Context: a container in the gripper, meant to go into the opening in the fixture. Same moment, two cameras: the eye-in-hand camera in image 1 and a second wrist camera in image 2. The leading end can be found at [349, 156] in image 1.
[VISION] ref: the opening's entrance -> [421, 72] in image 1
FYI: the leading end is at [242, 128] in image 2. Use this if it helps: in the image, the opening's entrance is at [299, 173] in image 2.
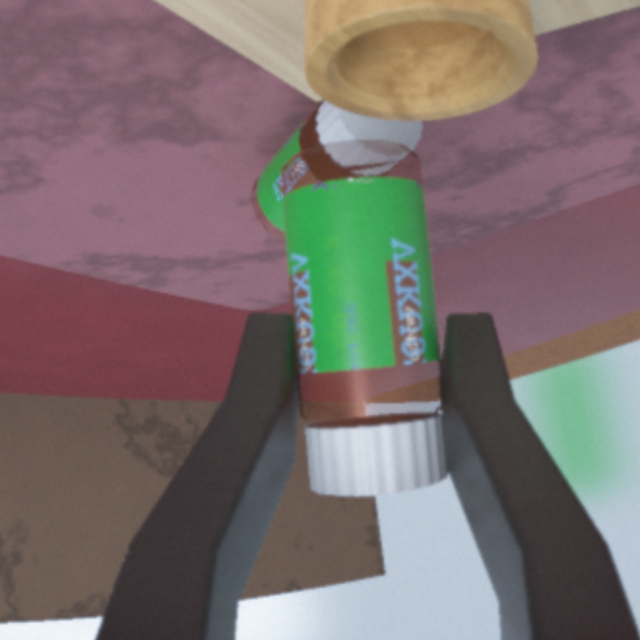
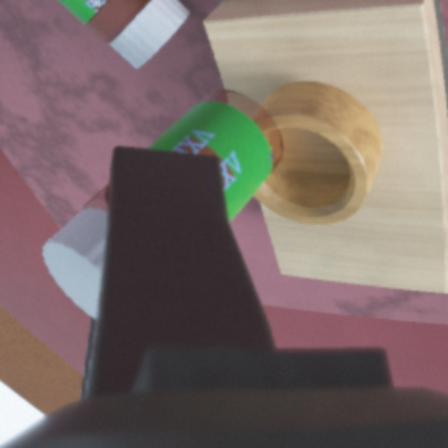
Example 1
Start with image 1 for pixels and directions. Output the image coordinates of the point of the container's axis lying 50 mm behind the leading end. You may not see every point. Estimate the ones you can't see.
[373, 413]
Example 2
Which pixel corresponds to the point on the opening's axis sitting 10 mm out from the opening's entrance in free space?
[425, 122]
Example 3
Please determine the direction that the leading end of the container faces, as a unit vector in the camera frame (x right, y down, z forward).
[-0.09, -0.98, 0.20]
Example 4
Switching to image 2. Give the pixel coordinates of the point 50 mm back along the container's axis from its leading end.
[125, 249]
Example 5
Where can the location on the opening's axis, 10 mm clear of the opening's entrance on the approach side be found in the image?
[287, 195]
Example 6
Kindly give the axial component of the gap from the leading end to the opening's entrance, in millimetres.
8.2 mm
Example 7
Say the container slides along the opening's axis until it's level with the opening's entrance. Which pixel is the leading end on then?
[254, 112]
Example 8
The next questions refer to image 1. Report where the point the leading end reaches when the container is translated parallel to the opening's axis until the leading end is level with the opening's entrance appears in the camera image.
[348, 119]
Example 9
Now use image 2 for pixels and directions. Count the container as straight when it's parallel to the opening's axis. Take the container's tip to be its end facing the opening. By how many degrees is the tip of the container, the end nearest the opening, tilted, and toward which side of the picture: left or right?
7° to the right
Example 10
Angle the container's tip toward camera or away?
away
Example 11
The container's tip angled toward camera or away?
toward
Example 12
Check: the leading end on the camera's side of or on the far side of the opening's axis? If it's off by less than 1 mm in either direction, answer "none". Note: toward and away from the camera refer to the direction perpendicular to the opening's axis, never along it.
Camera's side
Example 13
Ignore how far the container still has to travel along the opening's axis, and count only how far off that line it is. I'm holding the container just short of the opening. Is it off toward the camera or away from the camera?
It's off toward the camera.
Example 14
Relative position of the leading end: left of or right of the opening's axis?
Left
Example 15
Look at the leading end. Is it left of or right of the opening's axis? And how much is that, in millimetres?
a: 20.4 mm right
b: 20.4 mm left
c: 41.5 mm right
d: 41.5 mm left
b
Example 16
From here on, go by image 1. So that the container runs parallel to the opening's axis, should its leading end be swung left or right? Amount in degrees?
Right, 3°
